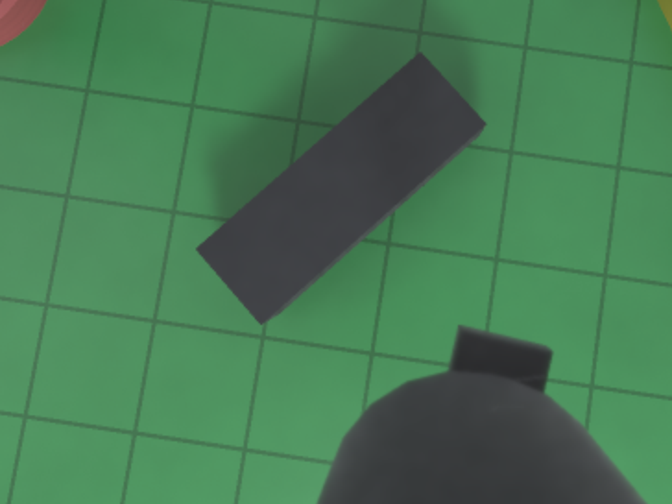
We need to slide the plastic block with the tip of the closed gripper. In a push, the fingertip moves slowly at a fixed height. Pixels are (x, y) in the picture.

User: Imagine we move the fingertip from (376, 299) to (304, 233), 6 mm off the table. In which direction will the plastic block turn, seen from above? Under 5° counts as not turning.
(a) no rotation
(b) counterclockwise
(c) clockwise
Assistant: c
